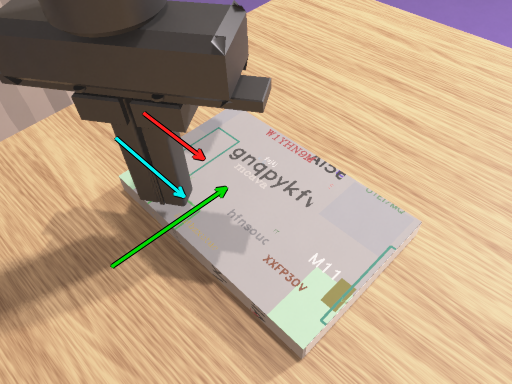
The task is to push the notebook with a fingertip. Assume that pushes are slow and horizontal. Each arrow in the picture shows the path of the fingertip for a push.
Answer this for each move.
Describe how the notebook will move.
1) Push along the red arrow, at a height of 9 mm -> It slides along with almost no turn.
